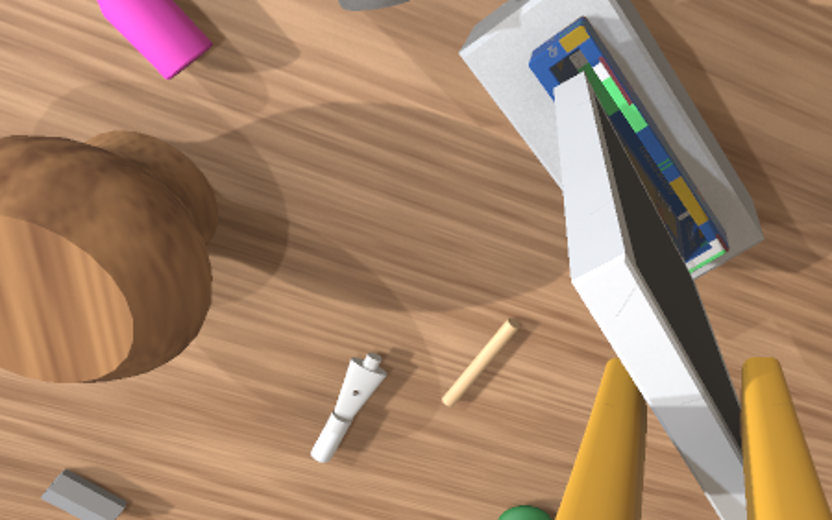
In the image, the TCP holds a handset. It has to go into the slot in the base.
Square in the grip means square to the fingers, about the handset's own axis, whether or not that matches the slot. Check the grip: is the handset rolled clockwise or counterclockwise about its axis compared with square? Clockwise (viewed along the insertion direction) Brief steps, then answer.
Across its leading end, its midline runs from (617, 198) to (641, 186)
Square in the fingers, that would run from (616, 193) to (643, 191)
So it's rolled about 25° counterclockwise
Answer: Counterclockwise
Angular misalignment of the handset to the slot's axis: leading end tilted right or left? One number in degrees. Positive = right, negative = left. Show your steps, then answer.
Leading end at (629, 192)
50 mm back along its center line: (651, 268)
If it were straight, that would be at (631, 280)
The difference has a component of 20.2 px right
At about 4.43 px/mm, that's 20.2 / 4.43 = 4.6 mm
Its rear end leans asin(4.6 / 50) = 5° that way, so its leading end points left
Answer: -5
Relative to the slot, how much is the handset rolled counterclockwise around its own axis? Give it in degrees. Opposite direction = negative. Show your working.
Across its leading end, its midline runs from (617, 198) to (641, 186)
Matched to the slot, that would run from (618, 199) to (640, 184)
So it's rolled about 7° clockwise
Answer: -7
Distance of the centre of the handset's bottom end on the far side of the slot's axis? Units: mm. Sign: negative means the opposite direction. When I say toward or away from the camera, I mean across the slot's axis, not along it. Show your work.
Leading end at (629, 192), slot at (636, 164)
Gap along the axis ≈ 11.1 mm
Pushed straight in, it lands at (629, 176)
Its miss has a component of 12.4 px away from the camera
Scale that way ≈ 3.42 px/mm
Offset = 12.4 / 3.42 = 3.6 mm
Answer: 3.6
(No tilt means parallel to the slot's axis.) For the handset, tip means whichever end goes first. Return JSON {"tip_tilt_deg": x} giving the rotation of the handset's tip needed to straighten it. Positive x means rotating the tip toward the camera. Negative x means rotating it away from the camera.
{"tip_tilt_deg": 3}
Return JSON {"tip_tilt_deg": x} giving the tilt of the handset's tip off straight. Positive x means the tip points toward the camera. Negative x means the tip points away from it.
{"tip_tilt_deg": -3}
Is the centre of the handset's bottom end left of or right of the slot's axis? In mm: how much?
Left, 2.1 mm
